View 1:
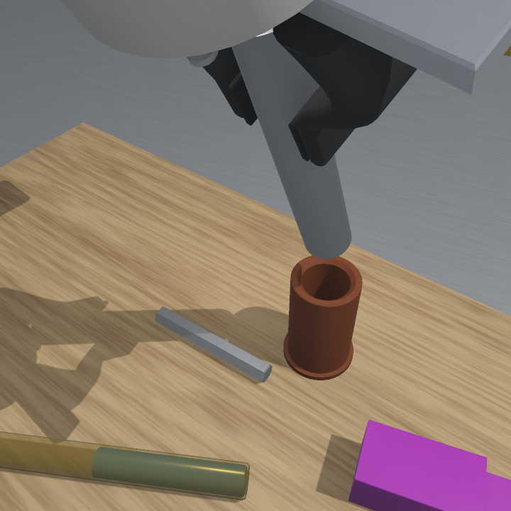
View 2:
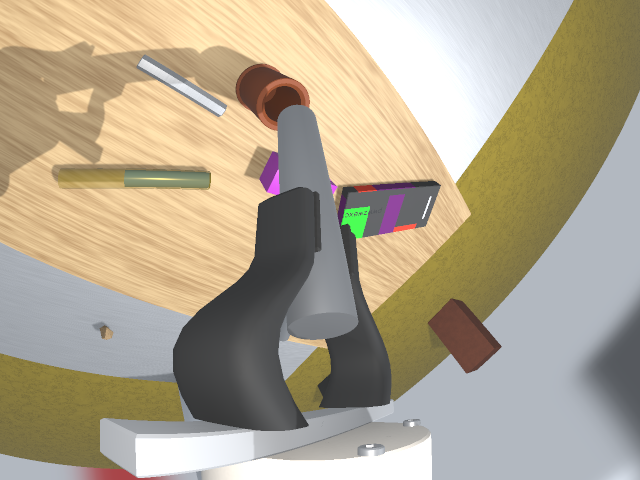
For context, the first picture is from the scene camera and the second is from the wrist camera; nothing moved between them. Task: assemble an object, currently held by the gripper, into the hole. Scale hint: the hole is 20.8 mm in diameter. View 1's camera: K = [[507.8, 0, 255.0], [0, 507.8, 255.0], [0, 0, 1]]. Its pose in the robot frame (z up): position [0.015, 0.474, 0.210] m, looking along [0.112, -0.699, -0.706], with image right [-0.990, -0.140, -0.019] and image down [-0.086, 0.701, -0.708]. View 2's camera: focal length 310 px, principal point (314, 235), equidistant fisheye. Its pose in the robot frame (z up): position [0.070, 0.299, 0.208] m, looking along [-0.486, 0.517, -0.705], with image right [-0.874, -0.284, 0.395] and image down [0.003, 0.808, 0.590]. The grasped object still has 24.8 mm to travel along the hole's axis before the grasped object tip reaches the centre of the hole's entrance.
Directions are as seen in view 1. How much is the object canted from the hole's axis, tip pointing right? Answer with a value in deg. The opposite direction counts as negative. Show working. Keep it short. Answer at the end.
Tip at (327, 238)
50 mm back along its center line: (302, 152)
If it were straight, that would be at (340, 121)
The difference has a component of 33.2 px left
At about 3.28 px/mm, that's 33.2 / 3.28 = 10.1 mm
Its back end leans asin(10.1 / 50) = 12° that way, so its tip points right
Answer: 12

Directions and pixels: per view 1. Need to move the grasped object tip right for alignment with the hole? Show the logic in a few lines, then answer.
Tip at (327, 238), hole at (326, 278)
Gap along the axis ≈ 24.8 mm
Pushed straight in, it lands at (322, 282)
Its miss has a component of 3.1 px left
Scale that way ≈ 2.42 px/mm
Offset = 3.1 / 2.42 = 1.3 mm
Answer: Yes

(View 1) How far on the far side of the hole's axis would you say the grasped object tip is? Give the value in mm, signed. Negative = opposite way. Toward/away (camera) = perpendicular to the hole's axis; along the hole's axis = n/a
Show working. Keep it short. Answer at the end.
View 1: tip at (327, 238), hole at (326, 278)
View 2: tip at (296, 121), hole at (284, 105)
Let g be the gap along the axis, d the offset away from view 1's camera, and s the offset to the right in view 1
s ≈ -1.3 mm
In view 1 it looks 15.2 mm out along the axis: 0.68 g + 0.73 d = 15.2
In view 2 it looks 2.5 mm across the axis (down is positive): -0.92 d - 0.38 s = 2.5
Solving: g = 24.7 mm, d = -2.2 mm
Answer: -2.2

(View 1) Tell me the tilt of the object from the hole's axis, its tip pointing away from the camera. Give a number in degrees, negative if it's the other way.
17

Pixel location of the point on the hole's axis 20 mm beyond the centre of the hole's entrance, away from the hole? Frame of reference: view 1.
(330, 243)

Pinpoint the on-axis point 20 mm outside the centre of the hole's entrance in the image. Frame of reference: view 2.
(297, 115)

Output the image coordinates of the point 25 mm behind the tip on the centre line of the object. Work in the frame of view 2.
(300, 152)

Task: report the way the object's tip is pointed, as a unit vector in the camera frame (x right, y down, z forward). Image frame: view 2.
[-0.11, -0.78, 0.62]

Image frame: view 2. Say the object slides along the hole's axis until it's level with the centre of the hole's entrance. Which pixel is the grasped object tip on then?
(280, 108)

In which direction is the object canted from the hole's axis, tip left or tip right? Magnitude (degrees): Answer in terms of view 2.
Right, 17 deg

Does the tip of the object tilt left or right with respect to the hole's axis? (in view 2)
Right
